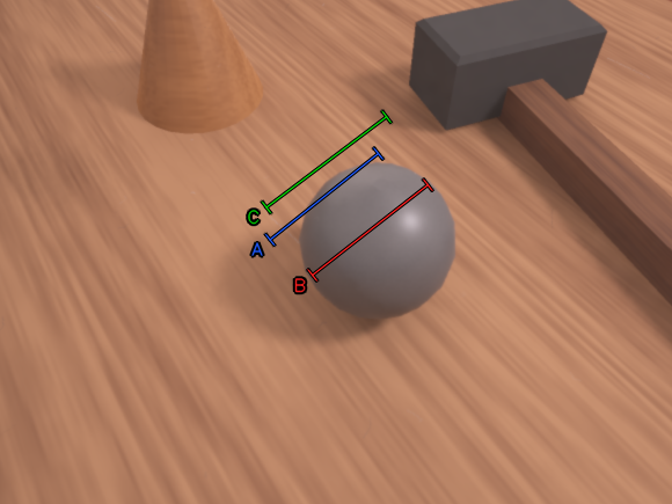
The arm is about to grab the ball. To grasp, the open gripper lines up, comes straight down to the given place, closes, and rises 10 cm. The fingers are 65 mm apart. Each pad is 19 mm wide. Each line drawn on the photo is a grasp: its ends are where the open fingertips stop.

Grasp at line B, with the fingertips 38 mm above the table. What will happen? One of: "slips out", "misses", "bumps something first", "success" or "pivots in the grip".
success
